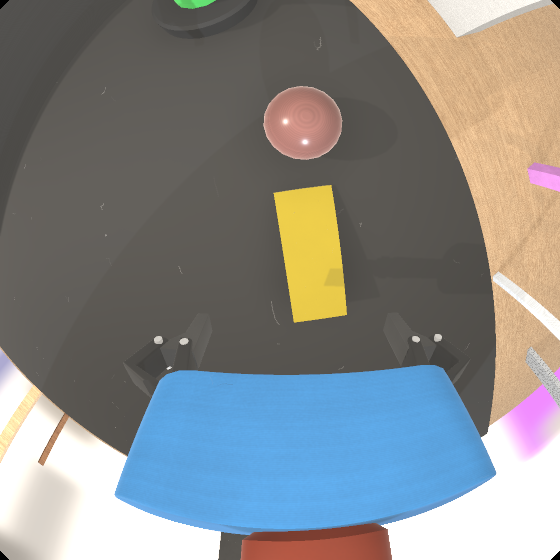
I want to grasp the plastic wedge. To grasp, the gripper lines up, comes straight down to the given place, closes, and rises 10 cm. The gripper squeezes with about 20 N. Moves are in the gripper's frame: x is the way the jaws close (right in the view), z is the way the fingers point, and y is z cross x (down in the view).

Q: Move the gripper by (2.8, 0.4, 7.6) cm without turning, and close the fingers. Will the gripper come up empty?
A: No

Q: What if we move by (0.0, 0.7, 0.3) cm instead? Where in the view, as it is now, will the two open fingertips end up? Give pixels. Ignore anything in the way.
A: (213, 328) and (381, 327)

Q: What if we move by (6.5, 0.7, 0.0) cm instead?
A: (318, 333) and (458, 324)

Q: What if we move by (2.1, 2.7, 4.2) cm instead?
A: (254, 317) and (383, 316)

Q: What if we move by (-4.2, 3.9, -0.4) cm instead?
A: (165, 365) and (314, 372)
